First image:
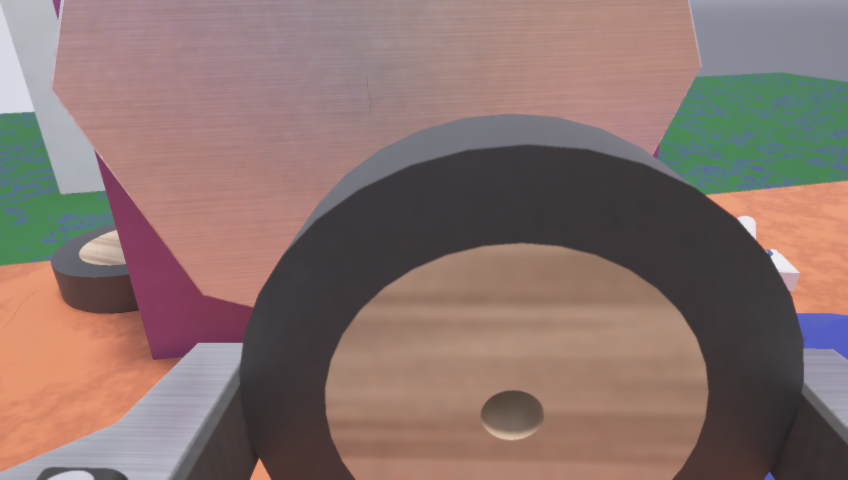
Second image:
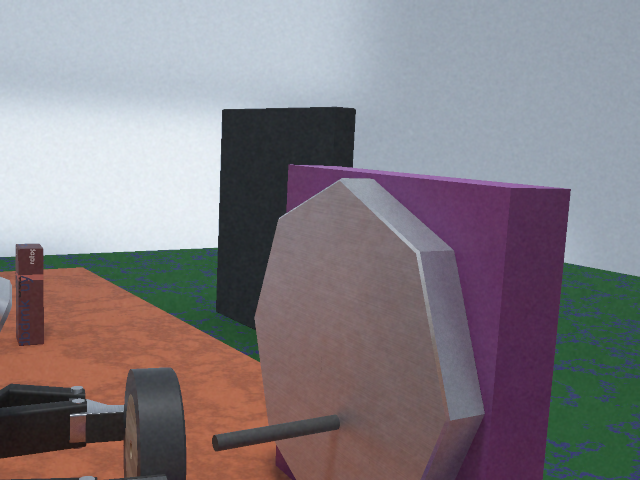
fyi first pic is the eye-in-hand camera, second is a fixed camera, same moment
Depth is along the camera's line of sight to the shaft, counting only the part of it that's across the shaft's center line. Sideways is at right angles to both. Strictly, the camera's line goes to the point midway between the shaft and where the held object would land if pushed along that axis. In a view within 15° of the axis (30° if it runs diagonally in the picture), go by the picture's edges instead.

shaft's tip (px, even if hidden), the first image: (477, 283)
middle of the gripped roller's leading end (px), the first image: (500, 334)
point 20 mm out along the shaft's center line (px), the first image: (514, 365)
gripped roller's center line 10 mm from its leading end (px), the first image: (508, 387)
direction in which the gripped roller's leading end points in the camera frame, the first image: [0.04, -0.39, 0.92]
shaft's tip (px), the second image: (215, 443)
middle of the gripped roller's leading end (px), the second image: (172, 446)
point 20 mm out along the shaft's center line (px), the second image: (161, 452)
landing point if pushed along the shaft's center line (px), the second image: (214, 438)
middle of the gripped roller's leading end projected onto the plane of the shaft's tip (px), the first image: (474, 275)
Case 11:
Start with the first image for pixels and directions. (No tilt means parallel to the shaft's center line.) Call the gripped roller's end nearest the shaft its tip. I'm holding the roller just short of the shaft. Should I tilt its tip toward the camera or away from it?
Toward the camera.
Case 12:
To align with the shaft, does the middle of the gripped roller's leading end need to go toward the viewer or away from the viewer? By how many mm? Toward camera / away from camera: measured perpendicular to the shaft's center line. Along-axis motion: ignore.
2 mm away
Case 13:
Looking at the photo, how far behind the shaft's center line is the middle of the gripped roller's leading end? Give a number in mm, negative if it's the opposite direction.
-2
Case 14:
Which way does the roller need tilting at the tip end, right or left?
Left
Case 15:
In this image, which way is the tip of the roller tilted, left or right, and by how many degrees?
Right, 9 degrees
